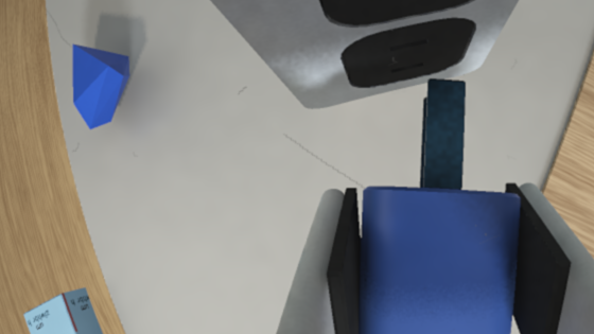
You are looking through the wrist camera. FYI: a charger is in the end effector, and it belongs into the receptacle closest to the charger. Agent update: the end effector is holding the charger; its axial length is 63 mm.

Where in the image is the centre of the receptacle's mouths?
(408, 57)
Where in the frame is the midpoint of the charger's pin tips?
(442, 89)
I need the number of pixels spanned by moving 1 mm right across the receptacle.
5.2
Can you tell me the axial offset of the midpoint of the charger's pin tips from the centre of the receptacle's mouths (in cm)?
0.86 cm
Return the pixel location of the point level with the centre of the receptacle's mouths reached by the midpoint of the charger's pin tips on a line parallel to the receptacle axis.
(430, 47)
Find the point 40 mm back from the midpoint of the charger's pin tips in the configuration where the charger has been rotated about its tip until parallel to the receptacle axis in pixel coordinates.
(495, 302)
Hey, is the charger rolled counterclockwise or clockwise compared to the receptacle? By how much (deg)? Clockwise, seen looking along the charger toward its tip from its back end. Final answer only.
0 deg
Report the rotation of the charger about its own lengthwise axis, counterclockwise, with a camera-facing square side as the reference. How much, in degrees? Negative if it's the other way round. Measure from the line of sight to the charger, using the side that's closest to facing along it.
-5
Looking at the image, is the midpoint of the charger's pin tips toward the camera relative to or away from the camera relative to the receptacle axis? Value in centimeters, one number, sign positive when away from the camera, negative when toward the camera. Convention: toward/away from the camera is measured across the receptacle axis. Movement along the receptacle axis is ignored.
-0.21
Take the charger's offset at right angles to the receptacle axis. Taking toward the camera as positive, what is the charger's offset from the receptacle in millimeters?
2.1 mm
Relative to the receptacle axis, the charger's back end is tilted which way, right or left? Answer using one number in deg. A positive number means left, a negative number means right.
17
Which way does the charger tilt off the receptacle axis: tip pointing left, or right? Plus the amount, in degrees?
Right, 17 deg
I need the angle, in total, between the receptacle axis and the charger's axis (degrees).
17 deg
